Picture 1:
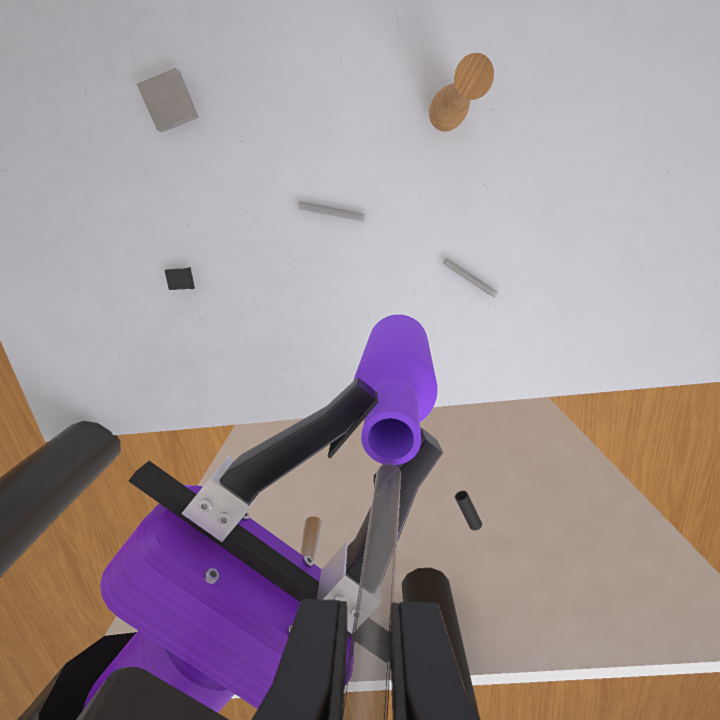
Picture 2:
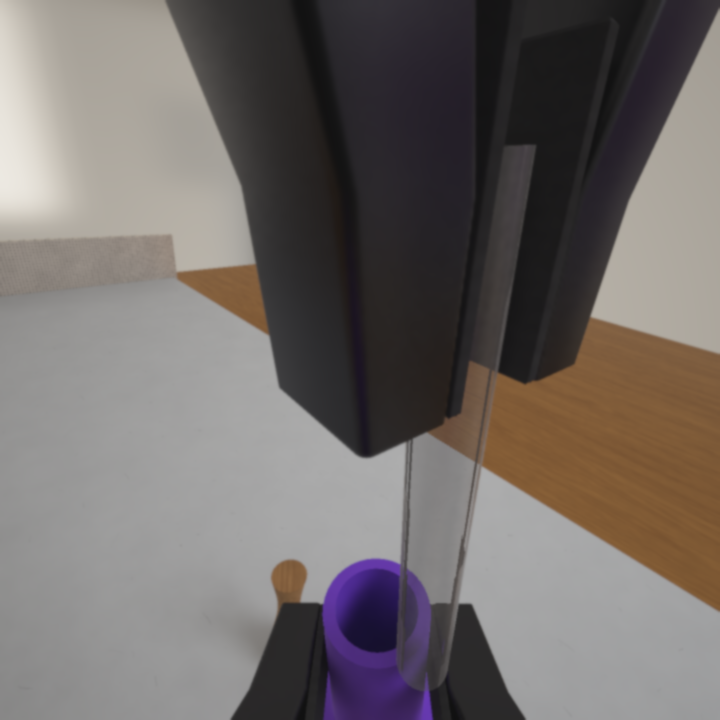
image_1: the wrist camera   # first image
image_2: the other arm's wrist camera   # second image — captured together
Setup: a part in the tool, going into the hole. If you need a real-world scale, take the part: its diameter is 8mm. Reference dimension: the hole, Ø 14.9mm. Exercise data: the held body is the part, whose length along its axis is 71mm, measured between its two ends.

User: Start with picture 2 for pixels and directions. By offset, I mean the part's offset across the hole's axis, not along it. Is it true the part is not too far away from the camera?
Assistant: Yes
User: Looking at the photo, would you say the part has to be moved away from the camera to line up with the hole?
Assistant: Yes
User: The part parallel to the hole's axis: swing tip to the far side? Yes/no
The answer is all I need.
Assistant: no
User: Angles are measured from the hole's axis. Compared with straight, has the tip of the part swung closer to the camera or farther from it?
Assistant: farther
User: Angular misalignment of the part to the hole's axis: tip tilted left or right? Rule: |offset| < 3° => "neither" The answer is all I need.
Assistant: neither
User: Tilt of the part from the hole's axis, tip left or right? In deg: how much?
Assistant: left, 1°
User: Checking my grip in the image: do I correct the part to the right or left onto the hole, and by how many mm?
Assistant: Left, 7.8 mm
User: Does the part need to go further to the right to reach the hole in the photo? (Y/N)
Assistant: N
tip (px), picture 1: (388, 473)
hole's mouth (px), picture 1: (390, 439)
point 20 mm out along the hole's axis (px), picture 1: (388, 474)
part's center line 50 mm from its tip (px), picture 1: (374, 616)
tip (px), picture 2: (421, 660)
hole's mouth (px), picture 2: (376, 606)
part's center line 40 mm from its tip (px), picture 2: (441, 470)
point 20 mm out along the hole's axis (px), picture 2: (375, 528)
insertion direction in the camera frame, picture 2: [0.02, 0.90, 0.44]
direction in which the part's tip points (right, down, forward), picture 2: [0.02, 0.88, 0.48]
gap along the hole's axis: 1.7 mm
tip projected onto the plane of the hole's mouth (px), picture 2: (421, 666)
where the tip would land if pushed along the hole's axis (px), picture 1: (389, 470)
